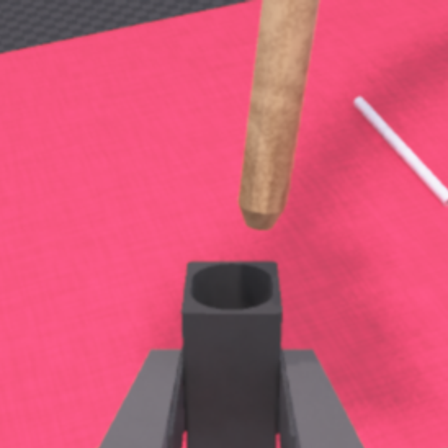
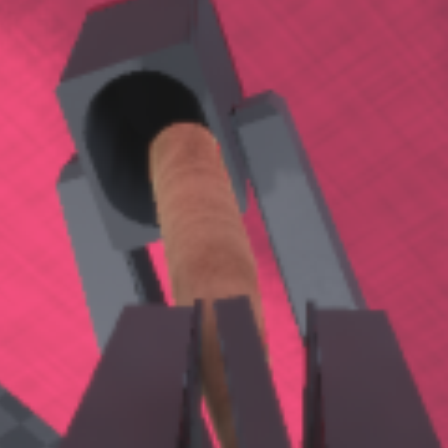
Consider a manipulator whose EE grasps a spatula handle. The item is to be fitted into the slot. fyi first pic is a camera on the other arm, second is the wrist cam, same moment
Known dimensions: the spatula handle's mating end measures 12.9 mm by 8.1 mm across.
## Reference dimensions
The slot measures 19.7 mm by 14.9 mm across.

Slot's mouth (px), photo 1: [231, 285]
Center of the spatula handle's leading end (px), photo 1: [260, 222]
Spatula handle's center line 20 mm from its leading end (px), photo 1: [277, 102]
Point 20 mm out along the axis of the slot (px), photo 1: [232, 176]
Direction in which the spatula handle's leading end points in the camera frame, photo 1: [-0.10, 0.83, 0.55]
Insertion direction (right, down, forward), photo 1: [0.01, 0.84, 0.55]
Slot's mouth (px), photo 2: [152, 150]
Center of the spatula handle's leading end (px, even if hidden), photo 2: [186, 169]
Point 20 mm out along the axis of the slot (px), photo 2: [141, 202]
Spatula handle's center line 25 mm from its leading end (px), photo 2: [202, 238]
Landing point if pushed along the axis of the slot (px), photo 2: [190, 139]
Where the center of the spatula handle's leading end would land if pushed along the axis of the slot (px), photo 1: [258, 285]

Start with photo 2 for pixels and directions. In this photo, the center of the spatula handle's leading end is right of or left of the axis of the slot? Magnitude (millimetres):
Right, 4.3 mm

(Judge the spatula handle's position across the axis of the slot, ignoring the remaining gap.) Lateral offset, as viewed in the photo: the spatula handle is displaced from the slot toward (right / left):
Right

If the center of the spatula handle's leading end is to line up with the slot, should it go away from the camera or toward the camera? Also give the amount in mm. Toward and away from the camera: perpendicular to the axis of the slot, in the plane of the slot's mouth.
Away, 2.2 mm

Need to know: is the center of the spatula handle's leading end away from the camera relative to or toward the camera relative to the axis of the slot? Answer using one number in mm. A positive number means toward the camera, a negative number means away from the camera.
2.2

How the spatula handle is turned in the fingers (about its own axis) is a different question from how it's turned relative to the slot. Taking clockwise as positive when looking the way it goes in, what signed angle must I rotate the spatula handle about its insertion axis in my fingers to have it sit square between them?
10°

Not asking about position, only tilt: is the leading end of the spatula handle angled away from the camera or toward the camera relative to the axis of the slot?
Away

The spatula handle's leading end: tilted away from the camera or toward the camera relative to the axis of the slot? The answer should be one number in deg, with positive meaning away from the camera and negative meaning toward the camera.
2

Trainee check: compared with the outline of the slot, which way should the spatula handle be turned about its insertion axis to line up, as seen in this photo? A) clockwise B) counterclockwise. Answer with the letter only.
B

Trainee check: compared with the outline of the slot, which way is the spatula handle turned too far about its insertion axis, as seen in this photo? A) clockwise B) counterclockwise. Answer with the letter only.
A

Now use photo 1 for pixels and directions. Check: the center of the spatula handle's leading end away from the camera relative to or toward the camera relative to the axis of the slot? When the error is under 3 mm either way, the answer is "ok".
ok
